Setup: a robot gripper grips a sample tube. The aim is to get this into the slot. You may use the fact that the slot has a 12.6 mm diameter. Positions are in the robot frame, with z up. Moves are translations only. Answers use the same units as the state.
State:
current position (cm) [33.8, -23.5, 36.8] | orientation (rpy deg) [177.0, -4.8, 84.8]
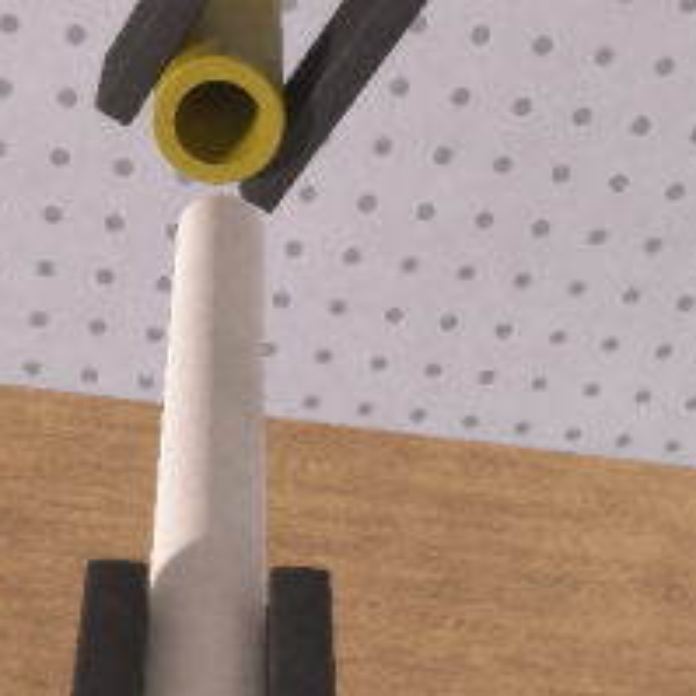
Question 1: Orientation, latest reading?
[177.0, -4.8, 84.8]
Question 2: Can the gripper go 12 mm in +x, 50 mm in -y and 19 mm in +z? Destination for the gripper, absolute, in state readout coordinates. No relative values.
[35.0, -28.5, 38.7]
